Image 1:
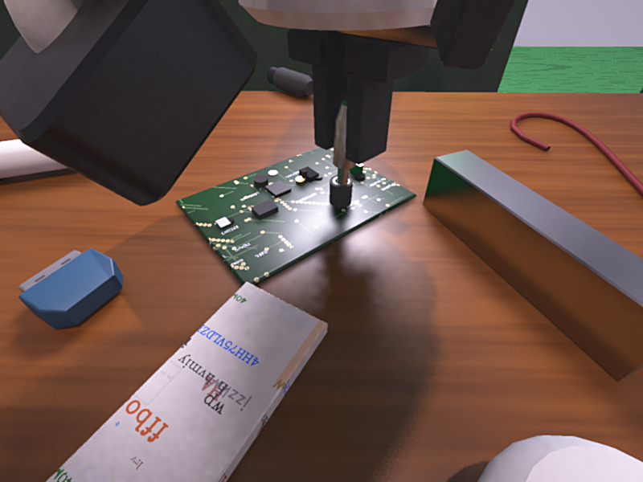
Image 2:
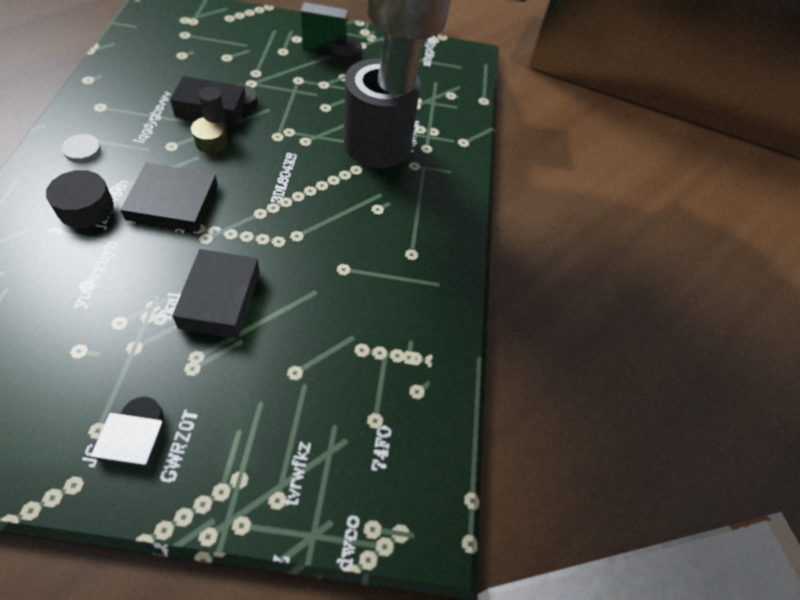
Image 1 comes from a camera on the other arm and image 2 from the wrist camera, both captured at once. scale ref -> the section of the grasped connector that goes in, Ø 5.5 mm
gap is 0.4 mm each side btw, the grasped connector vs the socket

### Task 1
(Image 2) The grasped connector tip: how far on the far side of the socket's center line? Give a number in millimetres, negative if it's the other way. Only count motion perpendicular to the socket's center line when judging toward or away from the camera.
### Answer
-1
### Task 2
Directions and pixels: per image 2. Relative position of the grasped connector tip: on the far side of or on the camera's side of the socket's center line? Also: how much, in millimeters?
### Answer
1 mm to the camera's side
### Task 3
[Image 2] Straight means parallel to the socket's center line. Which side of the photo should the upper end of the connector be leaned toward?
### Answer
The left.
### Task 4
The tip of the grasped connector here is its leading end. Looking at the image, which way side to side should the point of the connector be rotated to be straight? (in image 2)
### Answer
Right
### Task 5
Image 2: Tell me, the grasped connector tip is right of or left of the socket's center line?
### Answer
Right
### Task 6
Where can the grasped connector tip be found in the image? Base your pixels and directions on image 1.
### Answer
[342, 183]
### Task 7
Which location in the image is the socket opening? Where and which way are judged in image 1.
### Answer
[341, 180]
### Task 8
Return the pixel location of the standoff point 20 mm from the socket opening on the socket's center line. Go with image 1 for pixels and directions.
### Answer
[343, 142]
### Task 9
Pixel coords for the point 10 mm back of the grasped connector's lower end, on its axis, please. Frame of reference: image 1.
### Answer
[344, 164]
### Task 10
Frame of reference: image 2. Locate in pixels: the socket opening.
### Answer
[383, 81]
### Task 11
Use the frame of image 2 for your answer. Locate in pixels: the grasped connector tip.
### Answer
[395, 87]
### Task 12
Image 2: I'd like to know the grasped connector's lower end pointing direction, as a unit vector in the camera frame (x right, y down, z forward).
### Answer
[-0.15, 0.55, 0.82]
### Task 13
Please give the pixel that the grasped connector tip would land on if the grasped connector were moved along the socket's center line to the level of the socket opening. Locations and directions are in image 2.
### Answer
[395, 88]
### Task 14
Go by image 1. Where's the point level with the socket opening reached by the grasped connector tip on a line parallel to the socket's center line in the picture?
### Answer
[342, 183]
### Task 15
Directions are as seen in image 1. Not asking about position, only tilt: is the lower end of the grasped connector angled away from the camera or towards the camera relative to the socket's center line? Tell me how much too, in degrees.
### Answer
1° away
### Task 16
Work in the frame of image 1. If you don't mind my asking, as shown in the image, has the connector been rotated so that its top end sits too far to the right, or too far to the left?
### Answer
Its top end sits 2° too far to the right.
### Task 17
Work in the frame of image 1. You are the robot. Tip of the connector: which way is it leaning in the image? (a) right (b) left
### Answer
b
